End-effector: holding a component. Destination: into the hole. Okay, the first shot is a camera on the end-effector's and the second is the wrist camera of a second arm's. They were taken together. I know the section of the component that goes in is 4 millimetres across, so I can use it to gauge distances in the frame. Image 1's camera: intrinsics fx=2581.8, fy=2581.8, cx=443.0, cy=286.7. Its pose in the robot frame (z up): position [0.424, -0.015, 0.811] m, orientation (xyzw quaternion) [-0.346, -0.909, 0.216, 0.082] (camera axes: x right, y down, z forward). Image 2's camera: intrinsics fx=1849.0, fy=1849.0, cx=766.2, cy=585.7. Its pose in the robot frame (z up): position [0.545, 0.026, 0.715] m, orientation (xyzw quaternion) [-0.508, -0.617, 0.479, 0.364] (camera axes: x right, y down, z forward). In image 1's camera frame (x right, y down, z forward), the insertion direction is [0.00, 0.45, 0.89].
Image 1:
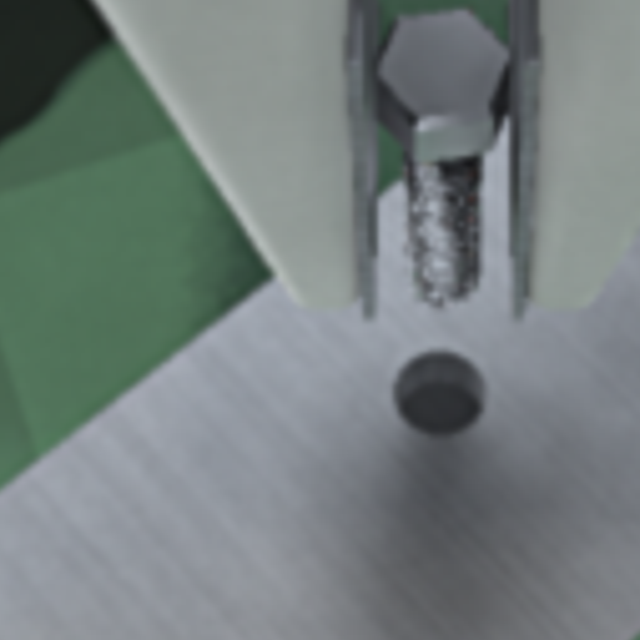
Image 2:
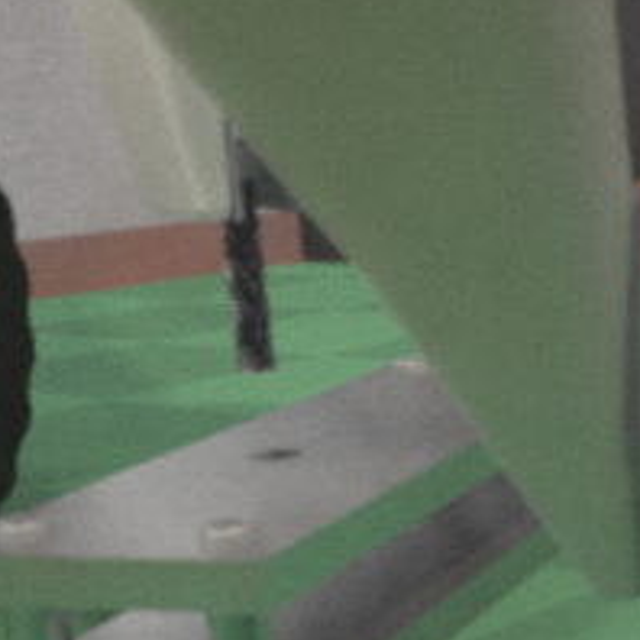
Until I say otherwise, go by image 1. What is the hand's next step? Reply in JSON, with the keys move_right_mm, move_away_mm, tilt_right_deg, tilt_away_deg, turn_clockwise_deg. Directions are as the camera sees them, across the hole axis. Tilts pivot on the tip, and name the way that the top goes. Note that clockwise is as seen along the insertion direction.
{"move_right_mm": -0.2, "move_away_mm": -3.3, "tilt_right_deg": 0, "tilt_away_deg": 0, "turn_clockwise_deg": 0}
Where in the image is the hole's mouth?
[440, 392]
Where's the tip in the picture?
[443, 278]
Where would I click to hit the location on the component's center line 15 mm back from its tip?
[443, 138]
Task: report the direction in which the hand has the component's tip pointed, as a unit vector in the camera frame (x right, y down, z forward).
[0.00, 0.45, 0.89]
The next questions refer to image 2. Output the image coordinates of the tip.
[257, 371]
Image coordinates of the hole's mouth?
[276, 454]
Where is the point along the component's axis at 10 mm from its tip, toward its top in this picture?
[245, 267]
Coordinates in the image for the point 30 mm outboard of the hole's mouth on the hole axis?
[240, 135]
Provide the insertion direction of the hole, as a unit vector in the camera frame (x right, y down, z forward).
[0.04, 0.96, 0.28]
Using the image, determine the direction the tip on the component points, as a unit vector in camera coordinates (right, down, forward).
[0.04, 0.96, 0.28]
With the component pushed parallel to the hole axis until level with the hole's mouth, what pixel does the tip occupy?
[266, 449]
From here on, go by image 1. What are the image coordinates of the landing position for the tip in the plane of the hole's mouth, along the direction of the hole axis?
[443, 339]
